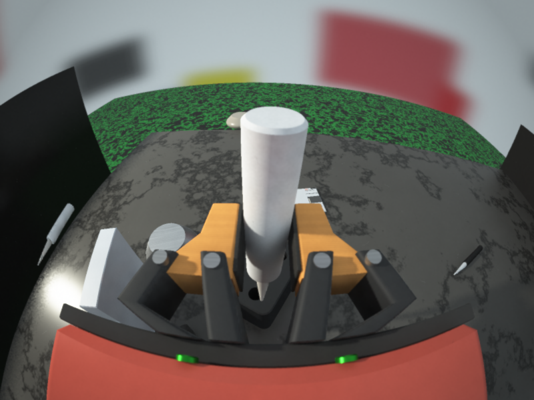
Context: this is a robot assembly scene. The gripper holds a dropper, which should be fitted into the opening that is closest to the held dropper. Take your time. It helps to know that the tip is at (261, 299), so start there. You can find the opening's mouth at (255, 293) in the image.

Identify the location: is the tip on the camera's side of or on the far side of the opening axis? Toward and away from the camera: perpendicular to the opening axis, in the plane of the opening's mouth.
Camera's side
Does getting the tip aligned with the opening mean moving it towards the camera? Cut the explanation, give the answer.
No
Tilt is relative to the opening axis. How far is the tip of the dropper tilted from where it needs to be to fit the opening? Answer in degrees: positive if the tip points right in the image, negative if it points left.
-3°
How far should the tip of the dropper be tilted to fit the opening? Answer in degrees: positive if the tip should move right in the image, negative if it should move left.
+3°
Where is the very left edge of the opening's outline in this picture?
(248, 294)
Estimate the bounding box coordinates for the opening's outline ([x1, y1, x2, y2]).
[248, 287, 262, 300]
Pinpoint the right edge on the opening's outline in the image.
(262, 293)
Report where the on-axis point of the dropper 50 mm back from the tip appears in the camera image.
(264, 260)
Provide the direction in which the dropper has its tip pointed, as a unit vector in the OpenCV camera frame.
[-0.05, 0.72, 0.69]
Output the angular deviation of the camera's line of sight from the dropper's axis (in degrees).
20°
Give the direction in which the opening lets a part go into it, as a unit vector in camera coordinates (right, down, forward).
[0.00, 0.73, 0.69]
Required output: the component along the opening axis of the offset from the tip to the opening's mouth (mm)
8.1 mm
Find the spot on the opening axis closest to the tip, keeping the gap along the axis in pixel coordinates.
(255, 289)
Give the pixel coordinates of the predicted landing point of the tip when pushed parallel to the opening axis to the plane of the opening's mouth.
(261, 303)
